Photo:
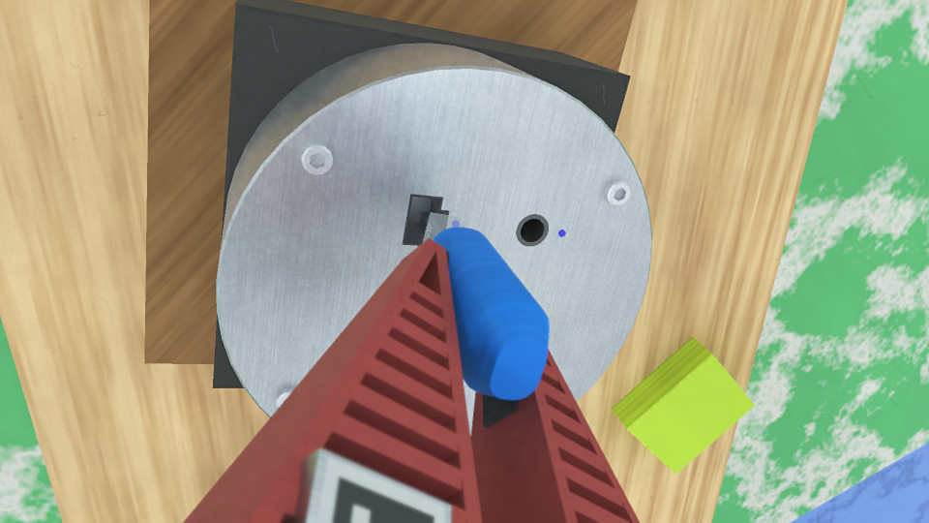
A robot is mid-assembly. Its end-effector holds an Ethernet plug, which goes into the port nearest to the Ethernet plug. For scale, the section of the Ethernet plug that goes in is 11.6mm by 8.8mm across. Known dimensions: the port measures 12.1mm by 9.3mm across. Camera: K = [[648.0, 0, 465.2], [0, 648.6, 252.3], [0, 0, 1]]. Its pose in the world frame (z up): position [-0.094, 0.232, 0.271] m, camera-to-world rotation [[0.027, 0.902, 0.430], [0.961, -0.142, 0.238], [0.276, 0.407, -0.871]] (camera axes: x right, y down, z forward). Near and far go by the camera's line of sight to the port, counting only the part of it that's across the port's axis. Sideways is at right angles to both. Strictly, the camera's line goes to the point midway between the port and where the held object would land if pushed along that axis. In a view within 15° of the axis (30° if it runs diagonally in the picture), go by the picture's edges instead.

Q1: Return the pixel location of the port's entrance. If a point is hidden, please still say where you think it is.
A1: [422, 221]

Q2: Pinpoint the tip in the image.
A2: [437, 238]

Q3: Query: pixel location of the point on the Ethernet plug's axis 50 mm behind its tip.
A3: [511, 358]

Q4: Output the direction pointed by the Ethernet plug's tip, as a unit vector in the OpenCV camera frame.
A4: [-0.27, -0.40, 0.88]

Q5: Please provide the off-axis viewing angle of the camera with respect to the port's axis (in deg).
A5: 25 degrees

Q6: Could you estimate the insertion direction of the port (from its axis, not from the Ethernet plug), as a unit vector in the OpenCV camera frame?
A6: [-0.28, -0.41, 0.87]

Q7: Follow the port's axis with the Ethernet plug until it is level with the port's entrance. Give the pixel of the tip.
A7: [423, 214]

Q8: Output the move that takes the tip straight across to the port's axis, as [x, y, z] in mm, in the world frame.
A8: [1.6, -0.3, 0.0]

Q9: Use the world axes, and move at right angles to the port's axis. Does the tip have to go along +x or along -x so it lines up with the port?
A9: +x

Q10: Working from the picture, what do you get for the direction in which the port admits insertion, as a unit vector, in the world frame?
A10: [0.00, 0.00, -1.00]

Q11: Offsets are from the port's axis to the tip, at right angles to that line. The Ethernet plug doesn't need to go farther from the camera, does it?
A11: Yes, it does.

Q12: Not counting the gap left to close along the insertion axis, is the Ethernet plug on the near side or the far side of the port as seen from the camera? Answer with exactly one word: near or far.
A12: near

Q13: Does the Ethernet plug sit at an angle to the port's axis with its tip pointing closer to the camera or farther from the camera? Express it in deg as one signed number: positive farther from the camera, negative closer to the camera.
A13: 1

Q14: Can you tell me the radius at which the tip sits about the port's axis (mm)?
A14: 1.6 mm
